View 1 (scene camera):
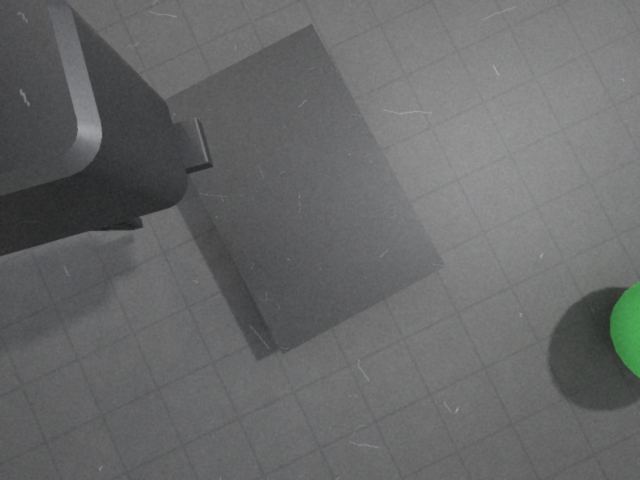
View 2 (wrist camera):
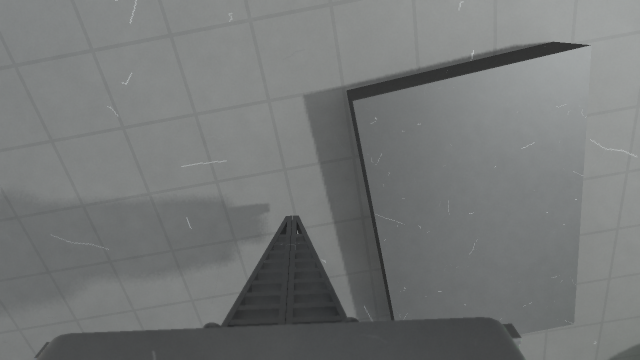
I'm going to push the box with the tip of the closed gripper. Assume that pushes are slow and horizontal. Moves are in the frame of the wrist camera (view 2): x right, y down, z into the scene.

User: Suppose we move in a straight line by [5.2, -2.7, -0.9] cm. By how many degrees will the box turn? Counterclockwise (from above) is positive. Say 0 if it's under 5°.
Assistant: -15
